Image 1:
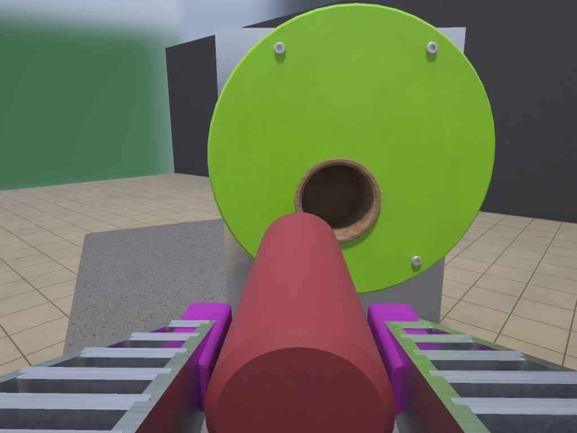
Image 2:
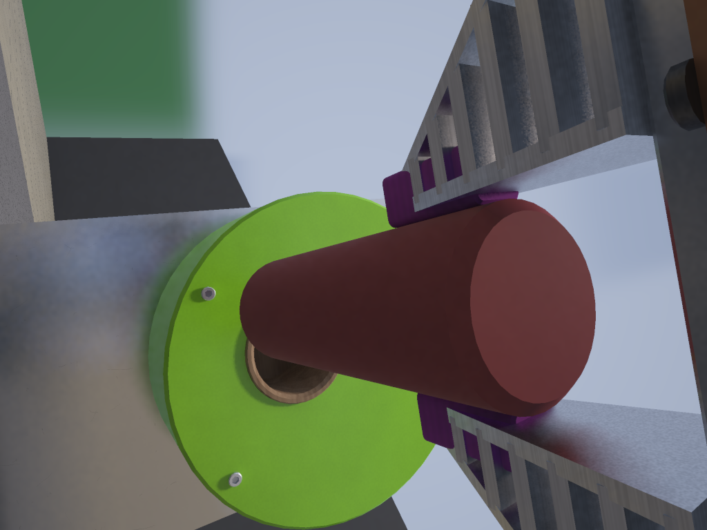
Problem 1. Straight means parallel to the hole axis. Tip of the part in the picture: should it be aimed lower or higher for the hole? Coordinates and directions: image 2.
higher
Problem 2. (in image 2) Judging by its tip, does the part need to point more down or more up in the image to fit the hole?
up
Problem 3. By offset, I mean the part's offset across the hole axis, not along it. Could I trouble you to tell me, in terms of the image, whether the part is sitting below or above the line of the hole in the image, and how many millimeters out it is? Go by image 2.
Above, 11.8 mm
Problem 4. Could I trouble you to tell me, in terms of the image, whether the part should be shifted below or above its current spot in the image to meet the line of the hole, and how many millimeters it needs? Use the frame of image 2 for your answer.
Below, 11.8 mm
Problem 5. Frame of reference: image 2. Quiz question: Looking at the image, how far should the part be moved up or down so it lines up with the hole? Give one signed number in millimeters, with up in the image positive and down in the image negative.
-11.8 mm
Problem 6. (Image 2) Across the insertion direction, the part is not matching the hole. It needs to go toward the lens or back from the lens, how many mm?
Back from the lens, 18.3 mm.
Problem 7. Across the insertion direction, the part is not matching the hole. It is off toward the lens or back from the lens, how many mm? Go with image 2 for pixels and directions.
Toward the lens, 18.3 mm.
